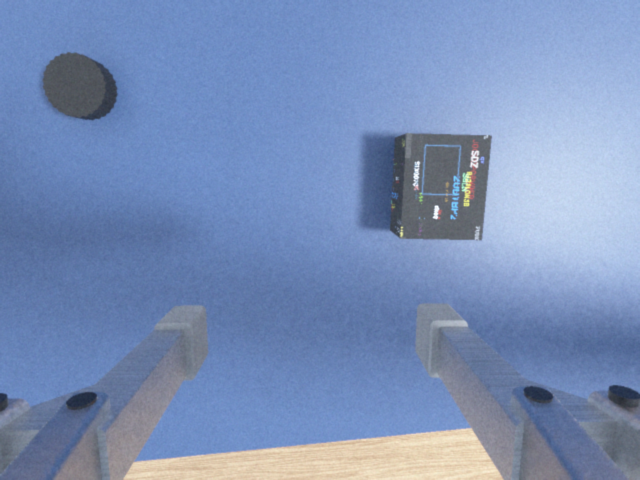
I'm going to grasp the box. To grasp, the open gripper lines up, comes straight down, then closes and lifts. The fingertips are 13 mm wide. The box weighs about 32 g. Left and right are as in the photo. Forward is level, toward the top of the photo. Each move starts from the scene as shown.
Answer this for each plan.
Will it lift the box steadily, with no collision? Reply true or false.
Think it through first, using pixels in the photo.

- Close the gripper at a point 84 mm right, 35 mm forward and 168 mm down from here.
Open fingertips: (386, 188) and (475, 188)
Their height above the table: 10 mm
Way in: clear.
The fingers overlap it by 26 mm from their tips.
Width at the pads: 53 mm
Once gripped, the pads press on it head-on.
Weight: about 32 g
Center of mass: (436, 186), 1 mm horizontally from the middle of where it's gripped
The pads can hold that.
Answer: true

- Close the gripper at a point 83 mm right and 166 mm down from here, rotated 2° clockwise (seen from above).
Open fingertips: (384, 235) and (472, 238)
Their height above the table: 12 mm
Way in: clear.
The fingers overlap it by 24 mm from their tips.
Width at the pads: 53 mm
Once gripped, the pads press on it head-on.
Weight: about 32 g
Center of mass: (436, 186), 33 mm horizontally from the middle of where it's gripped
The pads can hold that.
Answer: true

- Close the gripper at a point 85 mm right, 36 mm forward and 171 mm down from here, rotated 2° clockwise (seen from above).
Open fingertips: (387, 183) and (475, 186)
Their height above the table: 6 mm
Way in: clear.
The fingers overlap it by 29 mm from their tips.
Width at the pads: 53 mm
Once gripped, the pads press on it head-on.
Weight: about 32 g
Center of mass: (436, 186), 1 mm horizontally from the middle of where it's gripped
The pads can hold that.
Answer: true
